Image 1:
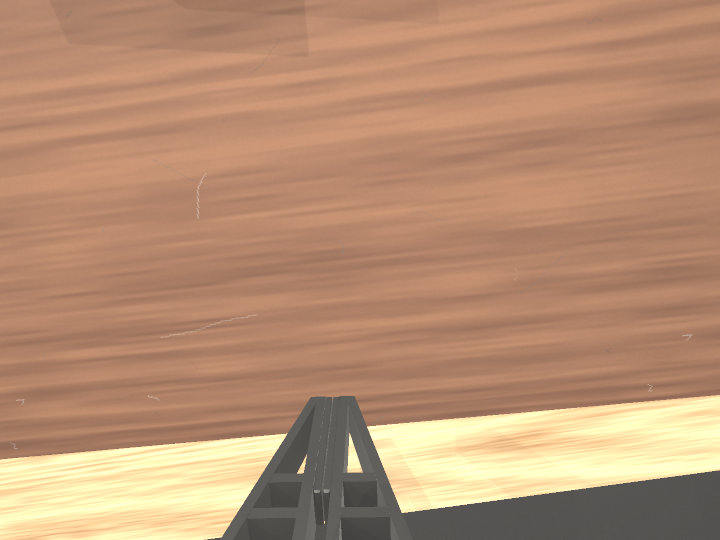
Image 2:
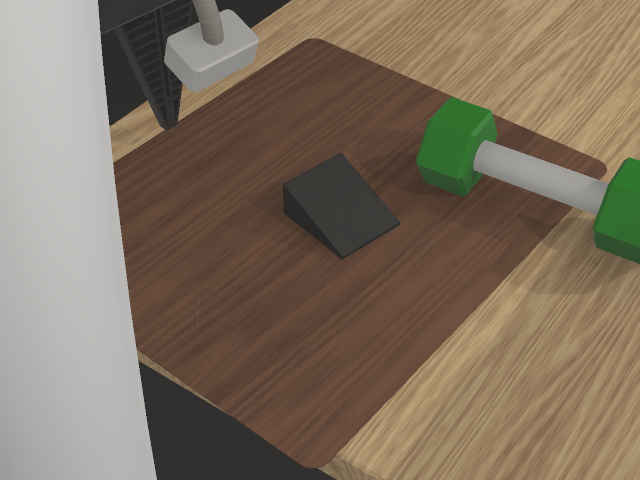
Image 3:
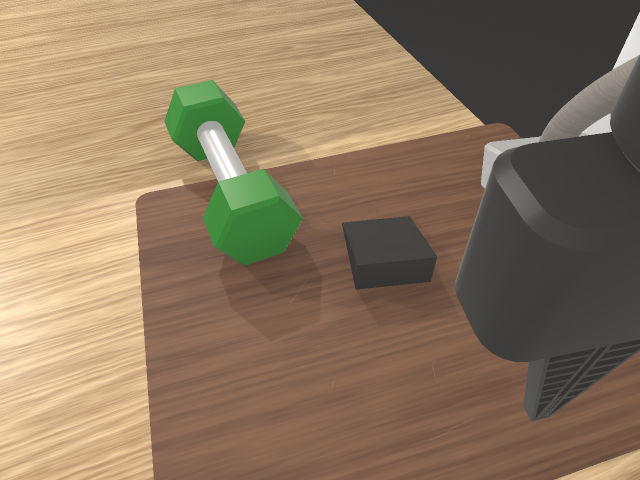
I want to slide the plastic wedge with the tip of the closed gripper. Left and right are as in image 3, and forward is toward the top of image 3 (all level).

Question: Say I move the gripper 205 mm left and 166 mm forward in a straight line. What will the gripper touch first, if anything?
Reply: The dumbbell
